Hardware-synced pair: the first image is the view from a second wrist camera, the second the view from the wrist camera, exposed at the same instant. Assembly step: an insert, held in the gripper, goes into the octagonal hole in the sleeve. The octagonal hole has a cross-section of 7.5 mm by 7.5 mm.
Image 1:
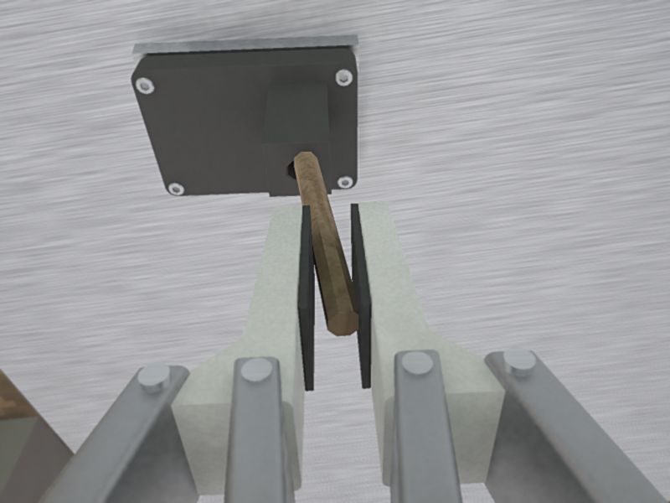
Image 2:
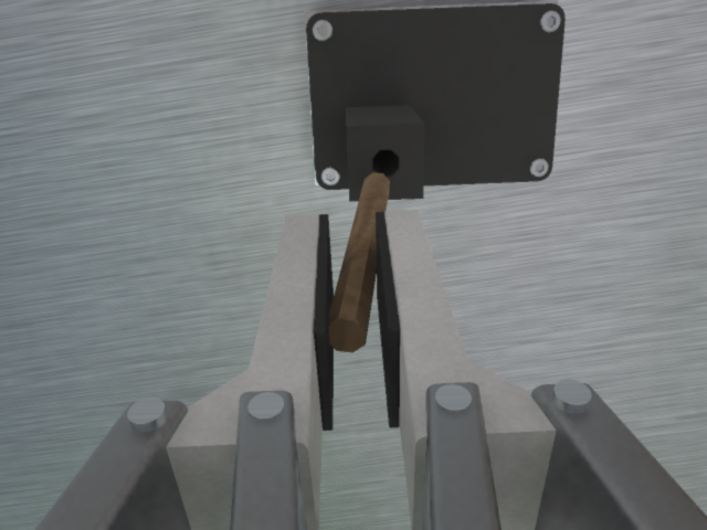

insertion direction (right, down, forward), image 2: [-0.02, -0.37, 0.93]
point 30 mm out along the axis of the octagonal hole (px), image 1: (296, 230)
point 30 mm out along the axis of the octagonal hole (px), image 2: (394, 190)
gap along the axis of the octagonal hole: 2.7 mm
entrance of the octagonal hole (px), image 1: (298, 170)
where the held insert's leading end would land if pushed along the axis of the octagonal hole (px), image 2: (376, 182)
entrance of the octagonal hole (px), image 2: (385, 163)
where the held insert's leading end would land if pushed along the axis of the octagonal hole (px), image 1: (305, 156)
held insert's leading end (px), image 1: (305, 161)
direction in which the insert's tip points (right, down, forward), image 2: [0.10, -0.48, 0.87]
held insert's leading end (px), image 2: (376, 184)

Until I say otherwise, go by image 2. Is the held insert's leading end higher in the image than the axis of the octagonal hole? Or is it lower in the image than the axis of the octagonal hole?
lower

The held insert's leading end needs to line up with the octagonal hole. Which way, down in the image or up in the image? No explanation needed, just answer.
up
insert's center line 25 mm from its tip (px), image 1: (315, 202)
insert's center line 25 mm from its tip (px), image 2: (369, 221)

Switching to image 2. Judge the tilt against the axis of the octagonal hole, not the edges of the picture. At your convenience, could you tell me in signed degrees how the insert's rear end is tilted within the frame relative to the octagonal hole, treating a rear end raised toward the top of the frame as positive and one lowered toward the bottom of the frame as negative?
-7°
